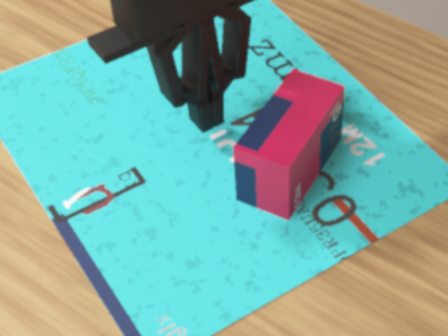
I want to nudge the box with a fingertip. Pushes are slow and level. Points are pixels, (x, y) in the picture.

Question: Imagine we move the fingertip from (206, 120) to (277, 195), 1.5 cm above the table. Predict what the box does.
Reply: It slides, and turns counterclockwise by about 40° (seen from above).
